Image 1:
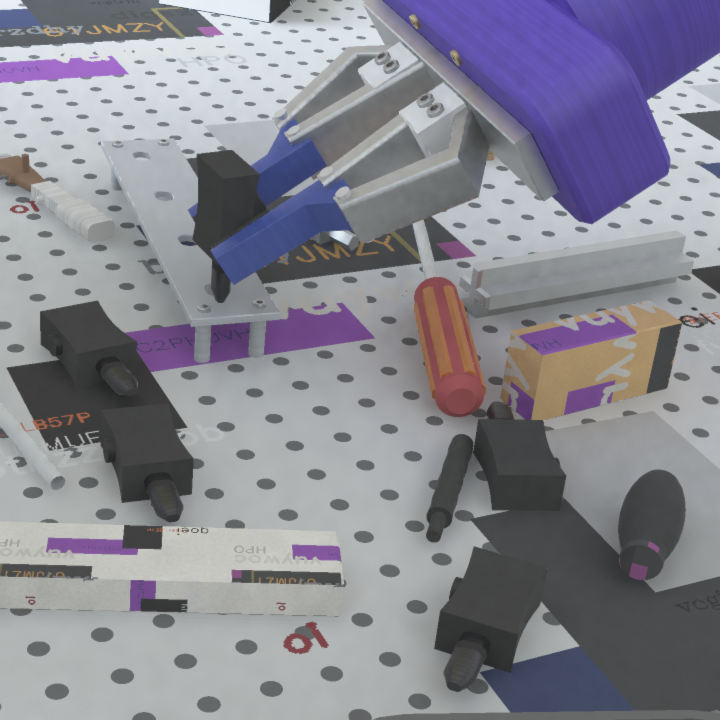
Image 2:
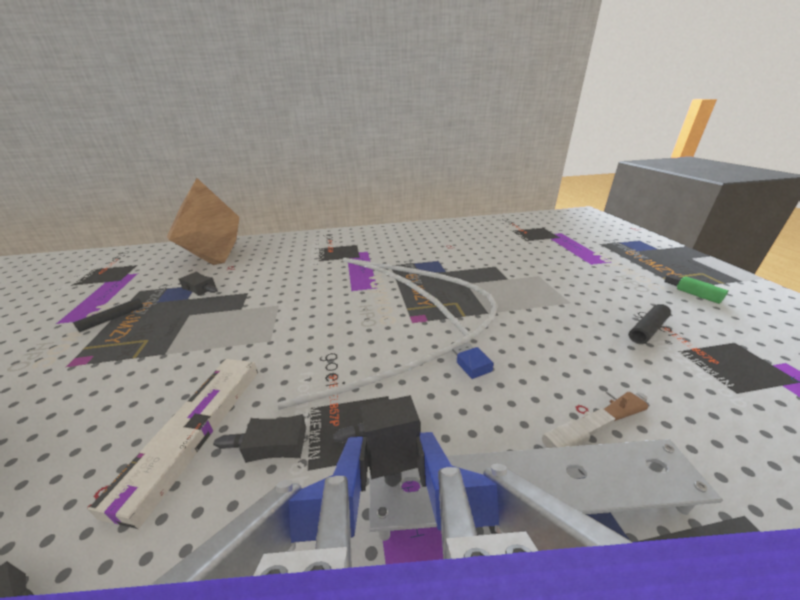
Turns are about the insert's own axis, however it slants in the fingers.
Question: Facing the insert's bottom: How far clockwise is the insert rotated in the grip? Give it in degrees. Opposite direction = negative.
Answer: 10.1

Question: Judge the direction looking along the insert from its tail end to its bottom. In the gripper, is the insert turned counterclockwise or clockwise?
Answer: Counterclockwise

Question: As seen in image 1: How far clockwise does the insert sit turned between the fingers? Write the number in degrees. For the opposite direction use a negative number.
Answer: -10.1

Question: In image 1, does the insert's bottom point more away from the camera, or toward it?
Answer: Away

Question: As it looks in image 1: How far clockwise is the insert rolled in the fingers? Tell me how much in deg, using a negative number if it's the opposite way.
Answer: -10.1

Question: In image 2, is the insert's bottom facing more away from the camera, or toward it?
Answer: Away
